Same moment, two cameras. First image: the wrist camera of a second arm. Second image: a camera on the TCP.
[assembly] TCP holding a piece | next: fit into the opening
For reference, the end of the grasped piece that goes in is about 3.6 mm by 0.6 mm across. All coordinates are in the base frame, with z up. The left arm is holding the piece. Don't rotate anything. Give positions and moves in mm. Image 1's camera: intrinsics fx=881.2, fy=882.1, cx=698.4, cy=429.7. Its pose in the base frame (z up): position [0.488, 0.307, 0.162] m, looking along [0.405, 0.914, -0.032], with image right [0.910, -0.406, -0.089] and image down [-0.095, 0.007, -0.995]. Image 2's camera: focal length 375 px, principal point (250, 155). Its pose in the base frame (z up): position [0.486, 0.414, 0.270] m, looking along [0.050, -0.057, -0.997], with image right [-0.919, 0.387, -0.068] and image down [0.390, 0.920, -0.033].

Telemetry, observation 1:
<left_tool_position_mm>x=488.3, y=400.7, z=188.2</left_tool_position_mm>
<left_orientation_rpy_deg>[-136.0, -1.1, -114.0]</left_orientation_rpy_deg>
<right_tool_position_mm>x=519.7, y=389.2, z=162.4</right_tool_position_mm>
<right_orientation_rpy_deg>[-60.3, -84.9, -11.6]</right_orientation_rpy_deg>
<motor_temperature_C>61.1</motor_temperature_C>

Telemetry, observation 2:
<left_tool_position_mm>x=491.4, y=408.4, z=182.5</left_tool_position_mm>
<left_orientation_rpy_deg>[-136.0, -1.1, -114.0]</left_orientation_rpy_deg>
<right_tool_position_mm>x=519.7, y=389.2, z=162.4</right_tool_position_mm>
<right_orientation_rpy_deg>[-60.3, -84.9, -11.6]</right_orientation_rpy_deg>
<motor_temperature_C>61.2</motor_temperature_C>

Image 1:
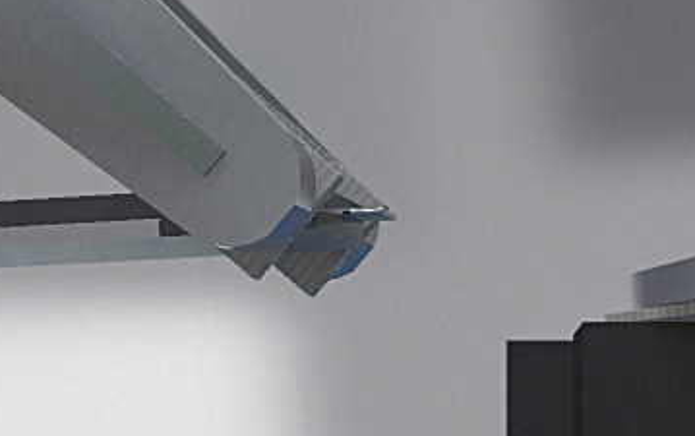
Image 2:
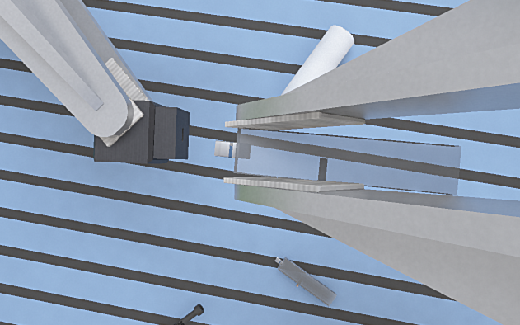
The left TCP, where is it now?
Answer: x=491.4, y=408.4, z=182.5
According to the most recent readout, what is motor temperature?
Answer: 61.2 C
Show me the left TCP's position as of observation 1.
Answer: x=488.3, y=400.7, z=188.2
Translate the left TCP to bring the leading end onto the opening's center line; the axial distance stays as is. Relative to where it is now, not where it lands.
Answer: x=-3.5, y=-3.4, z=-19.7
